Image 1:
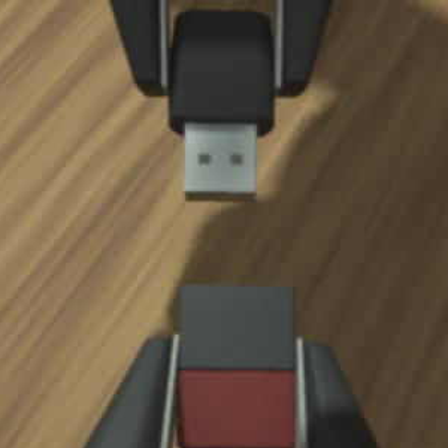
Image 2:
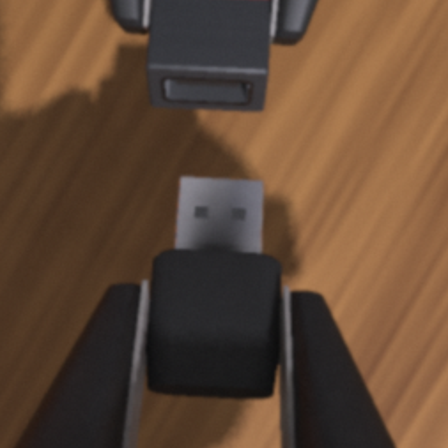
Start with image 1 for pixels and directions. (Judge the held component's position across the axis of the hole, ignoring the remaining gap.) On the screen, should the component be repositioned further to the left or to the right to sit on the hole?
It should be repositioned further to the right.
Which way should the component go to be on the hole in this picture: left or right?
right
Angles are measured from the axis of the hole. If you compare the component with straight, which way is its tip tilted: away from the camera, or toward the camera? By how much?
Away from the camera, 1.6 degrees
